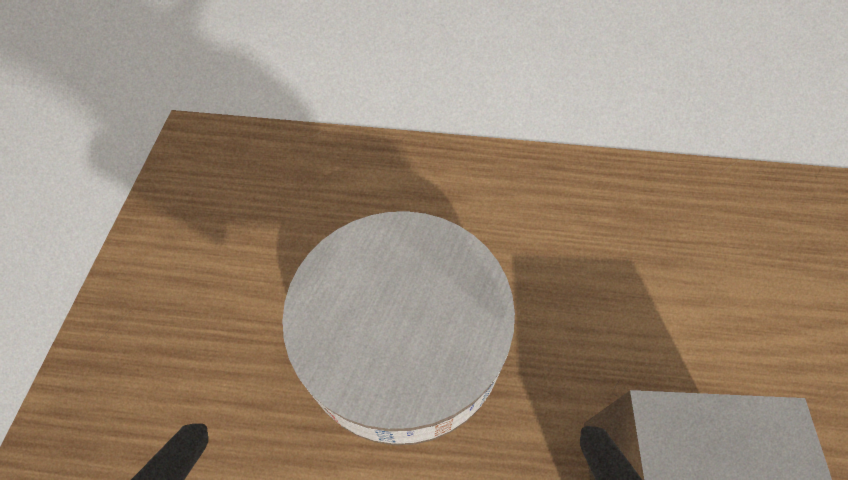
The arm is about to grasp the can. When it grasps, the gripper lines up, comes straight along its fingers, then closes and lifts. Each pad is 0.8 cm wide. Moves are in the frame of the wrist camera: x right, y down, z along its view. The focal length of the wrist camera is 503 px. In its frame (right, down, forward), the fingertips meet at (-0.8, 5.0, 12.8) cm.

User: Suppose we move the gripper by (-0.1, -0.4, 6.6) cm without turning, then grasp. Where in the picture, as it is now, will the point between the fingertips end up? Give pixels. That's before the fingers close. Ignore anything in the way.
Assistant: (400, 358)

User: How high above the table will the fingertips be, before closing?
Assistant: 1.7 cm

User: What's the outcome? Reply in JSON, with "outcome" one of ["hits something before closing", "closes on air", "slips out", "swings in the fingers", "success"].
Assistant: {"outcome": "success"}

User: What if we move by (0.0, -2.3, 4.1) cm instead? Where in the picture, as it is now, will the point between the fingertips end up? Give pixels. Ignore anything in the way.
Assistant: (401, 320)

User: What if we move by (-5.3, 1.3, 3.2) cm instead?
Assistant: (232, 437)
